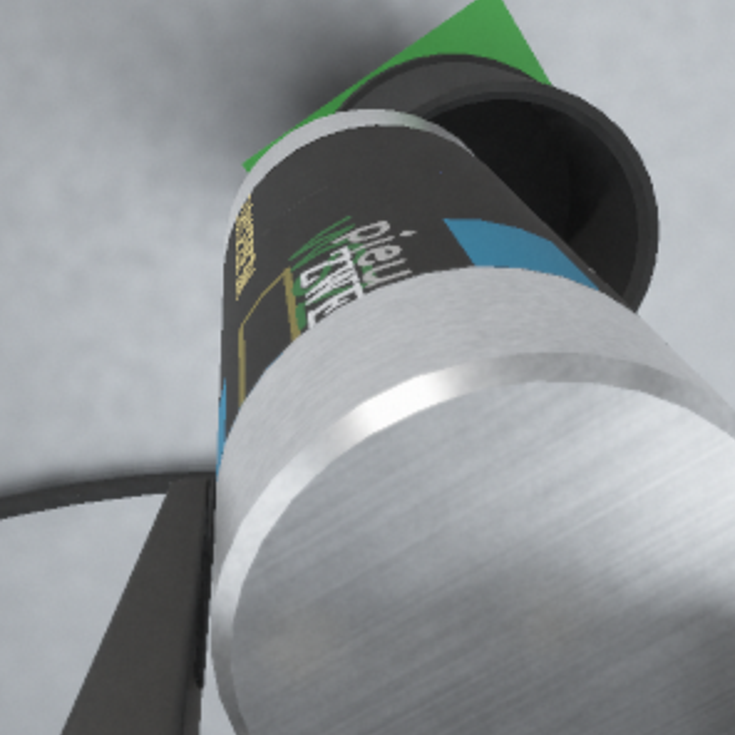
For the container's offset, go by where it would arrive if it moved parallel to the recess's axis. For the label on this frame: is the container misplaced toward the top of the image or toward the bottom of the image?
Top
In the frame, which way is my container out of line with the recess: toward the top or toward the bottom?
top
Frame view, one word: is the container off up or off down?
up
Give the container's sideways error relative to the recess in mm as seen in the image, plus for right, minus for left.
-31 mm
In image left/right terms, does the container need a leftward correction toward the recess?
No
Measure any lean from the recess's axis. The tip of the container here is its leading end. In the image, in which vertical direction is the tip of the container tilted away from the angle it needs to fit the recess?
Up
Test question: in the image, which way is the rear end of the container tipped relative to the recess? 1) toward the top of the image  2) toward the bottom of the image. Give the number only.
2
